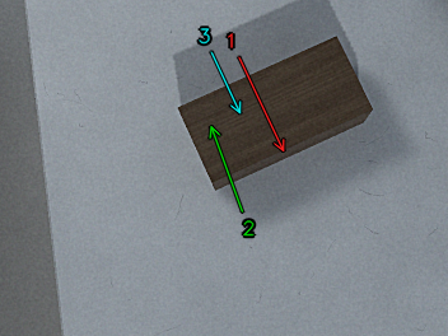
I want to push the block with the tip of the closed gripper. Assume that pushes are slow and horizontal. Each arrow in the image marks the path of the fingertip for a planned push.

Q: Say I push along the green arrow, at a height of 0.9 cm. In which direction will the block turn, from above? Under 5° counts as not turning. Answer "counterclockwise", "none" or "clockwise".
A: clockwise
